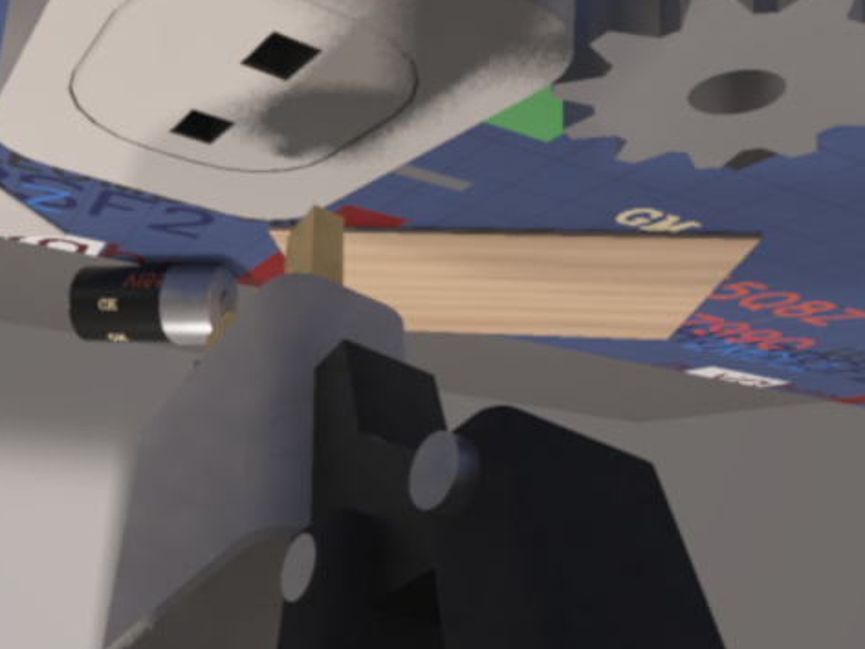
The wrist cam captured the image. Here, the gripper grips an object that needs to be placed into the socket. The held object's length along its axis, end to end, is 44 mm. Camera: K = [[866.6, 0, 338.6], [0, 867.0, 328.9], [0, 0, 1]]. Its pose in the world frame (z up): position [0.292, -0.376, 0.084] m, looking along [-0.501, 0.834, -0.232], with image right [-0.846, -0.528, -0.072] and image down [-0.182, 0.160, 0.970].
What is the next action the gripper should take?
Swing the object's tail end 27 deg to the far side, pivoting on its tip. Shift the object 6 mm left and 8 mm to the near side. Then push it straight in.
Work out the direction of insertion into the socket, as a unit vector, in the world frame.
[0.00, 0.00, -1.00]
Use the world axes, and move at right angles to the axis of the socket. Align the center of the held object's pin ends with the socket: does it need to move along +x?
Yes
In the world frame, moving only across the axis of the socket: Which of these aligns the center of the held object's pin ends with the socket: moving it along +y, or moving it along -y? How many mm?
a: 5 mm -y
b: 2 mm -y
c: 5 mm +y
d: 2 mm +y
a
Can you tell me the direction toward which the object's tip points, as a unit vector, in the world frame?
[-0.19, 0.41, -0.89]
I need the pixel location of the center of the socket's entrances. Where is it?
[237, 95]
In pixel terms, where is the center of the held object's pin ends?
[270, 279]
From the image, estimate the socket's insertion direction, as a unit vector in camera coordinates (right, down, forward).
[0.07, -0.97, 0.23]
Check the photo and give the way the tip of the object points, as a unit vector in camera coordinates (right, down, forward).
[0.01, -0.77, 0.64]
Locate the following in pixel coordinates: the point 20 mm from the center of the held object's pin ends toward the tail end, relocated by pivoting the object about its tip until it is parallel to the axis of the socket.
[255, 438]
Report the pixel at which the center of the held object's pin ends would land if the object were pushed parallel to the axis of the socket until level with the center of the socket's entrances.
[284, 130]
